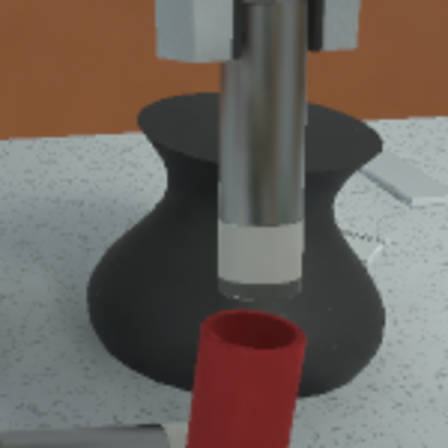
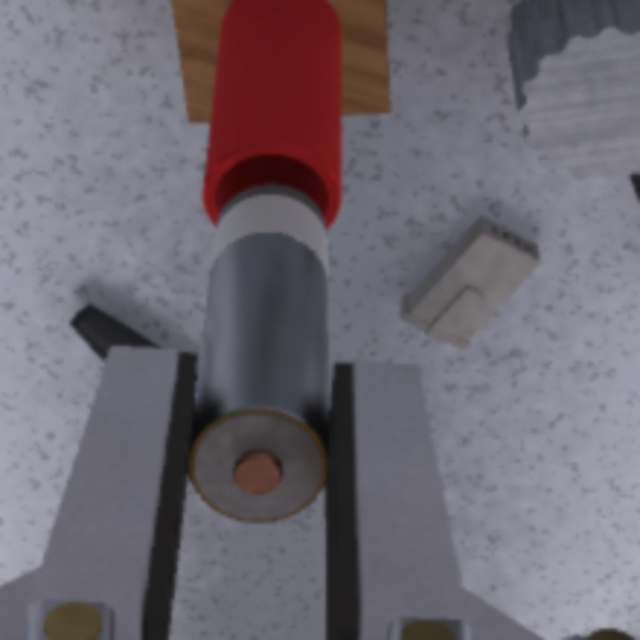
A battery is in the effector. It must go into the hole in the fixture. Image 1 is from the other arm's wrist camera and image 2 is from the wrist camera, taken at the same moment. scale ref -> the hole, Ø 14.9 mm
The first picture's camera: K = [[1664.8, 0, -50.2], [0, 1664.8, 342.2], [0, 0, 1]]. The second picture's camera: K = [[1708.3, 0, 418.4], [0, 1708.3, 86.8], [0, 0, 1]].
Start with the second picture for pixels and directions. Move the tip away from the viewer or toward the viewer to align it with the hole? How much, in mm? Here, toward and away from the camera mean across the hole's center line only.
Away, 0.2 mm

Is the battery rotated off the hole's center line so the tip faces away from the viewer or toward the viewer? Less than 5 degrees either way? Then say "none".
Away

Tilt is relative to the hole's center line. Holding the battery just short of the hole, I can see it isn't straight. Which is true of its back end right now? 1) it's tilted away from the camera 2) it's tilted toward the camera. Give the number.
2

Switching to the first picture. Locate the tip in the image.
[259, 291]

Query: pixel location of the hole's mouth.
[253, 330]

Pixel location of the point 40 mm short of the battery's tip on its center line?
[263, 59]

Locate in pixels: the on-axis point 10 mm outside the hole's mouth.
[261, 278]

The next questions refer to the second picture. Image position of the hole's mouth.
[271, 199]

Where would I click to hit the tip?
[271, 233]

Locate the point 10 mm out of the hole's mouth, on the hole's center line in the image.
[269, 248]

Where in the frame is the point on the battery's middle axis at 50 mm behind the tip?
[258, 467]

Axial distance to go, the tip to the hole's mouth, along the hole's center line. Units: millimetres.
7.4 mm

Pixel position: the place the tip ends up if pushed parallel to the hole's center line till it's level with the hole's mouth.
[273, 197]

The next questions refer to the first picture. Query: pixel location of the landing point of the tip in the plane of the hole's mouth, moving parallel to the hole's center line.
[253, 329]
